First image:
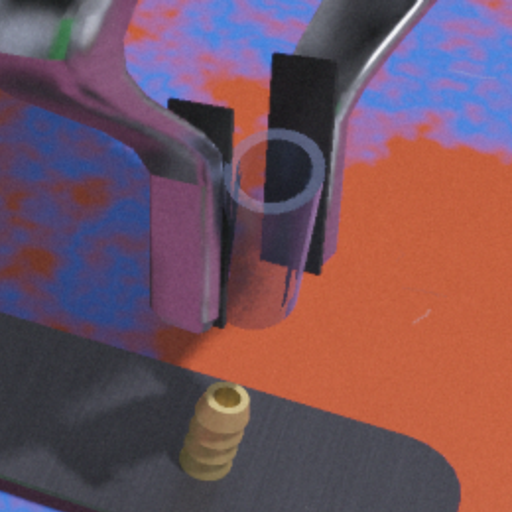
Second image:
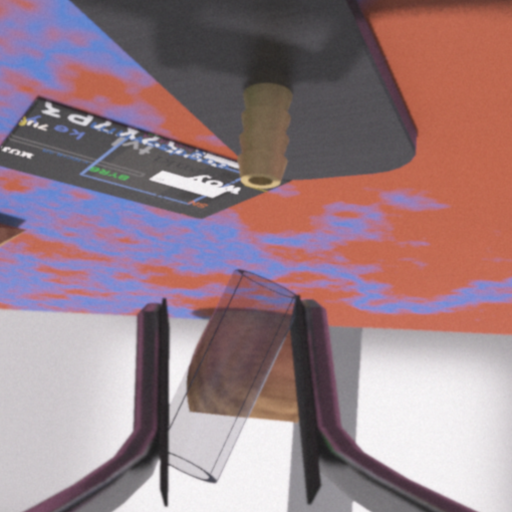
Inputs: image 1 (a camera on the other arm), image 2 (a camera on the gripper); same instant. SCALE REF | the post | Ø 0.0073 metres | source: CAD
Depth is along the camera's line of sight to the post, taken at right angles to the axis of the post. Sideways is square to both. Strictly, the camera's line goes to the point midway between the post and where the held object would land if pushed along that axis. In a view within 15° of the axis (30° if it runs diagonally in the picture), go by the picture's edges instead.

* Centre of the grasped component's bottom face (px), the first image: x=254, y=294
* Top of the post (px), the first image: x=227, y=397
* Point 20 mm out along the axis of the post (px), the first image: x=266, y=286
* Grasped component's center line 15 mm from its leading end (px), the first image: x=264, y=231
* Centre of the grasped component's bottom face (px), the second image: x=268, y=284
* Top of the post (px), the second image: x=260, y=181
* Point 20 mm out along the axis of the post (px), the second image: x=248, y=316
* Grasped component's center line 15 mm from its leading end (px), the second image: x=221, y=383
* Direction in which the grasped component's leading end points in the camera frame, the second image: [0.43, -0.90, 0.07]
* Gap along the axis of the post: 15.7 mm
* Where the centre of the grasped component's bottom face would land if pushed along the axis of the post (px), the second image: x=277, y=176
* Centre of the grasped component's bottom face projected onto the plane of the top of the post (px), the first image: x=225, y=379
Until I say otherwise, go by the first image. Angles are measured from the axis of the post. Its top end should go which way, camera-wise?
Away from the camera.
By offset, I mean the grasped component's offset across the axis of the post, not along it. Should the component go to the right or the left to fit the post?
It should go to the right.
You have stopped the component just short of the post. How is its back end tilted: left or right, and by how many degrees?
Left, 5°
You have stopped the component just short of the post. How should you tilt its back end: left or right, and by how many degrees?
Right, 5°
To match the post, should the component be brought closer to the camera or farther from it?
Closer
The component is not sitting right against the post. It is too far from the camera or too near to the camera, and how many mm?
Too far from the camera, by 3.1 mm.
